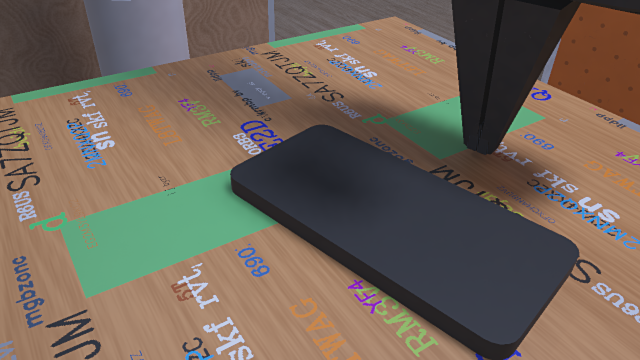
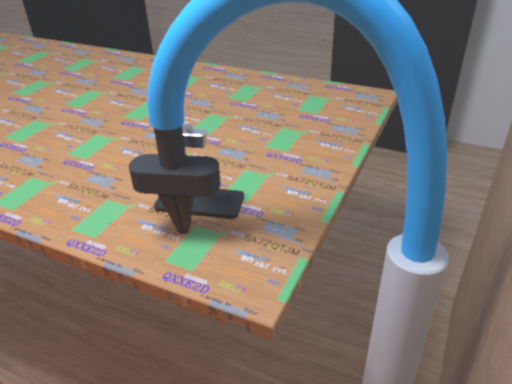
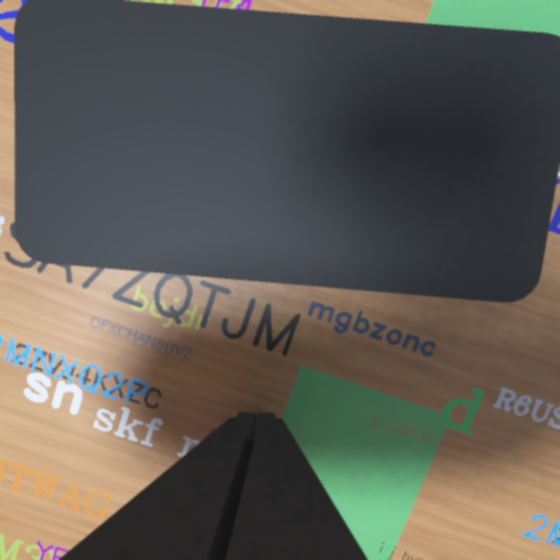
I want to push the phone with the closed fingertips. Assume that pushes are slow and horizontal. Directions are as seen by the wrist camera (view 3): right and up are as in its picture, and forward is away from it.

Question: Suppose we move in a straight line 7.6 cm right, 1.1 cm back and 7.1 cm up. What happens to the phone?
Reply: It slides, and turns counterclockwise by about 20° (seen from above).

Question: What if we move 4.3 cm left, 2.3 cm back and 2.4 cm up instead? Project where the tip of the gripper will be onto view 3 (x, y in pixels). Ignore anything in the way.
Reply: [92, 369]

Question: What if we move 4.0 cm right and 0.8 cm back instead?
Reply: [388, 439]

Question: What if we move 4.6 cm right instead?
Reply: [400, 430]
